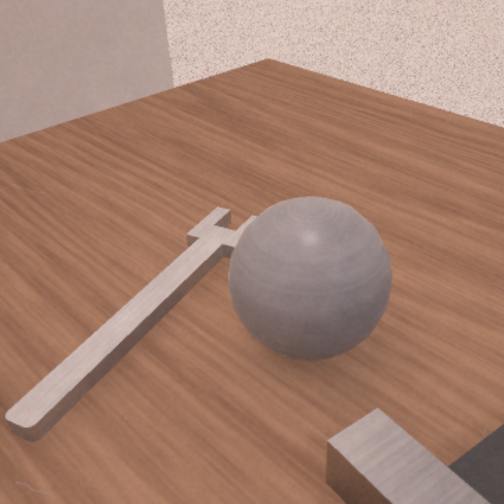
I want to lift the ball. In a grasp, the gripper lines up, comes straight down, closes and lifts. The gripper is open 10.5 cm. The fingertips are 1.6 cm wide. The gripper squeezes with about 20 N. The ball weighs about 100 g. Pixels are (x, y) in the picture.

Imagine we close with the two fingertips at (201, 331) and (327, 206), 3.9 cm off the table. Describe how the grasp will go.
It's held firmly, and lifts cleanly.
